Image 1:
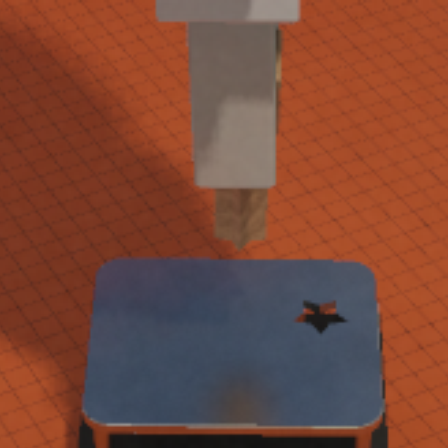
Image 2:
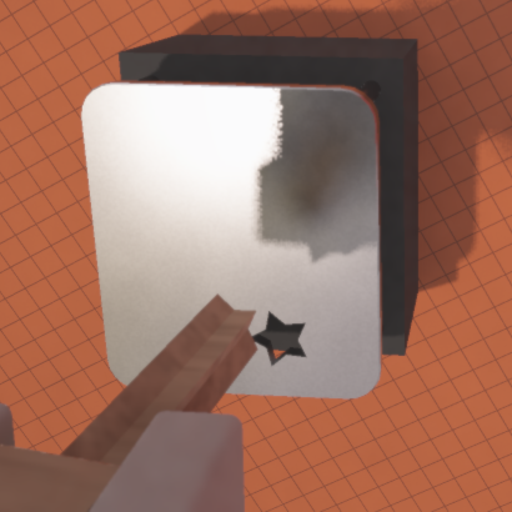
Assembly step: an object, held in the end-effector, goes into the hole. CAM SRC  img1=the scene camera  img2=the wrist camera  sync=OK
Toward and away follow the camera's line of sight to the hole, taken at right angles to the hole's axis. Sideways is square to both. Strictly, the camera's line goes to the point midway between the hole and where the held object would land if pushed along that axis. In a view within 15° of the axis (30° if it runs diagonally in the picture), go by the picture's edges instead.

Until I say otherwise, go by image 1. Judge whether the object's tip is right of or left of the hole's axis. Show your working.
Leading end at (240,232), hole at (320,315)
Gap along the axis ≈ 28.4 mm
Pushed straight in, it lands at (240,314)
Its miss has a component of 79.7 px left
Scale that way ≈ 3.51 px/mm
Offset = 79.7 / 3.51 = 22.7 mm
So: left
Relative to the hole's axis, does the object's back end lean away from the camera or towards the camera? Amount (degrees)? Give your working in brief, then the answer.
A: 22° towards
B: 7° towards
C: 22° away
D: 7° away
If it were straight, the object would be seen about 53° from end-on
It's seen about 46° from end-on
Its back end leans 53 - 46 = 7° towards the camera, so its leading end points away from the camera
So: B
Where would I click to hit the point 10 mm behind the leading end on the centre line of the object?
(240,204)
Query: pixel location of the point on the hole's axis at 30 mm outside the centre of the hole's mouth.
(324,228)
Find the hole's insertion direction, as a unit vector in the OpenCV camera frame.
[-0.01, 0.63, 0.78]
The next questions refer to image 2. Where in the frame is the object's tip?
(229,326)
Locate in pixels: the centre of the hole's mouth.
(280,339)
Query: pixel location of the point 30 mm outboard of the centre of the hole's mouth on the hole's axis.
(231,430)
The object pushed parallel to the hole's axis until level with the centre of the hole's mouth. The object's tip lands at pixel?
(277,256)
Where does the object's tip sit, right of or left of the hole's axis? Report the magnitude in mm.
11.2 mm left
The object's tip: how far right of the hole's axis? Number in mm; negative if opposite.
-11.2
